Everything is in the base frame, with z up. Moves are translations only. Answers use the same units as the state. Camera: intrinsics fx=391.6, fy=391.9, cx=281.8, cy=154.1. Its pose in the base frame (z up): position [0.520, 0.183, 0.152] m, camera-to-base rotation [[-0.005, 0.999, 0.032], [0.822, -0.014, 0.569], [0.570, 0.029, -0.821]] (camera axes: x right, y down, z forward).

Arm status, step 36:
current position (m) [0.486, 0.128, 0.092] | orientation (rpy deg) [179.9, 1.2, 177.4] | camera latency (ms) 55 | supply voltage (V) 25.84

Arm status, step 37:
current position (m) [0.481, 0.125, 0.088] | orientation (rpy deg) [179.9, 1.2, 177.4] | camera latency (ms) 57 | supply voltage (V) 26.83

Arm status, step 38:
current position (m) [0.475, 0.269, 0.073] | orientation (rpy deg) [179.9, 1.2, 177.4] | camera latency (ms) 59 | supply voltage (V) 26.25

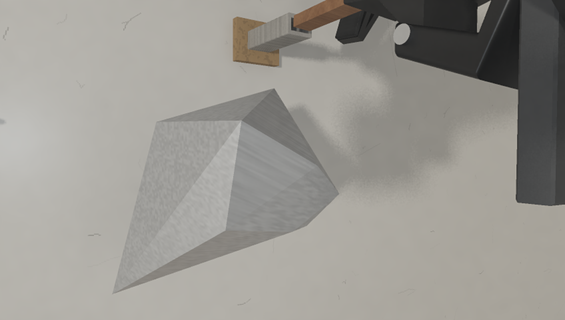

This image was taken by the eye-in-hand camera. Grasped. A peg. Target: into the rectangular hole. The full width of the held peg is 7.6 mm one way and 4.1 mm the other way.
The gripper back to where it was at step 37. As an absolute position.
[0.481, 0.125, 0.088]
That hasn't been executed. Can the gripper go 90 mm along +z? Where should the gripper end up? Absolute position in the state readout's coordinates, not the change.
[0.475, 0.269, 0.163]
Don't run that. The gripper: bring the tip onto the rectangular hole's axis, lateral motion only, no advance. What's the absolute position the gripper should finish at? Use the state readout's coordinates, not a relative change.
[0.475, 0.270, 0.073]
